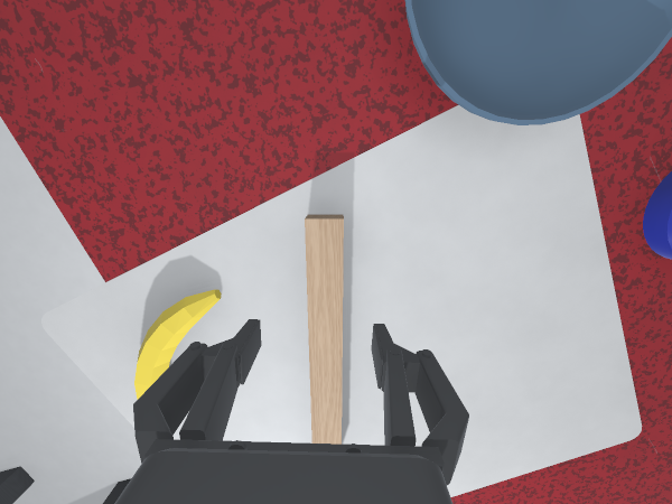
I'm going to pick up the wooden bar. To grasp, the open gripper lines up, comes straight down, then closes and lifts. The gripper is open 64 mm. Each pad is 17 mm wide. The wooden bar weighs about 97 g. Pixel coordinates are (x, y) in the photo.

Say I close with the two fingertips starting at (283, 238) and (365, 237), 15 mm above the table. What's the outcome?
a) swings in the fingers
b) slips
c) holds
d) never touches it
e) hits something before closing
c
